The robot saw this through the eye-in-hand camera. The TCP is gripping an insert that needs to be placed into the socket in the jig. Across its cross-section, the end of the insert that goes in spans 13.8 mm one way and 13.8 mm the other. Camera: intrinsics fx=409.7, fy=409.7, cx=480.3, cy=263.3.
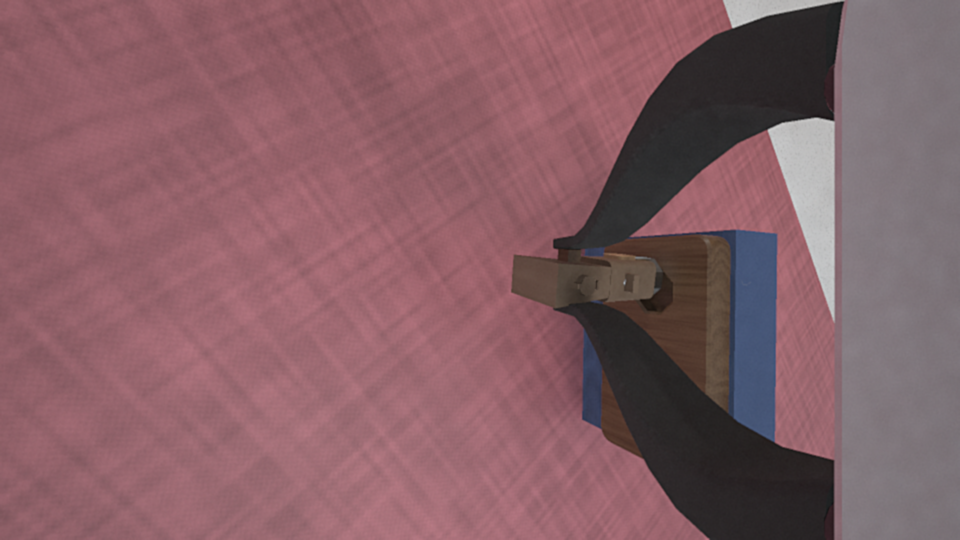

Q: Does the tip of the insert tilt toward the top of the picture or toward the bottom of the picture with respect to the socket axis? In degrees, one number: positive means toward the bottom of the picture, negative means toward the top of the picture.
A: -1.2
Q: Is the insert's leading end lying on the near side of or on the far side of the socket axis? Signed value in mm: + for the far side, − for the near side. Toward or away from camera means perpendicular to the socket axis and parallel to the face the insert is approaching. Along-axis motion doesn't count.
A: 2.2
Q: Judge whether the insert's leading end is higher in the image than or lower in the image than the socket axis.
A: higher
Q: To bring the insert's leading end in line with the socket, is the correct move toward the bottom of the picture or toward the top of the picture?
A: down
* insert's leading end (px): [646, 276]
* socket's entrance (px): [652, 291]
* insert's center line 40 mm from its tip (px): [557, 278]
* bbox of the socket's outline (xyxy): [636, 270, 670, 312]
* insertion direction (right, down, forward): [0.88, 0.02, 0.47]
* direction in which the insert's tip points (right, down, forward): [0.89, 0.00, 0.46]
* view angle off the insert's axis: 40.4 degrees
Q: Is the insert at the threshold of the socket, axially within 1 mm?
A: yes
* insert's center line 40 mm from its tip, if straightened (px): [558, 276]
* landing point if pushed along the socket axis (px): [647, 276]
